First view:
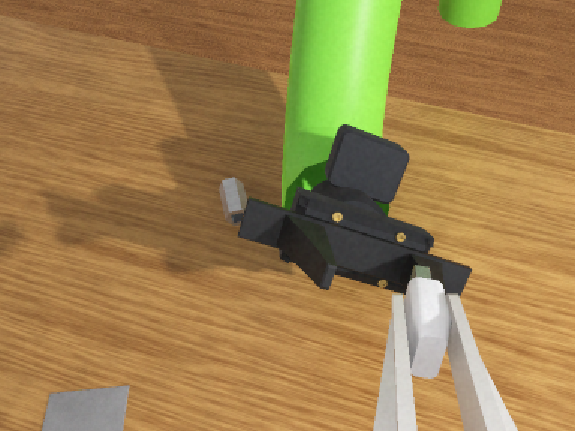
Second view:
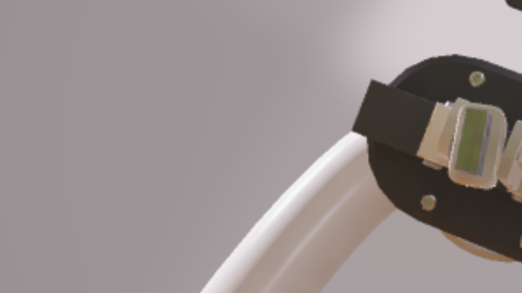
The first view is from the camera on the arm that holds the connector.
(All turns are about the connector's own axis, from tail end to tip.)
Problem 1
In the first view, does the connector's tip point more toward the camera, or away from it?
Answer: away
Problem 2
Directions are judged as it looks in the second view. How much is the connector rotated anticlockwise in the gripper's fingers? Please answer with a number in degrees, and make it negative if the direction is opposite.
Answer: 11
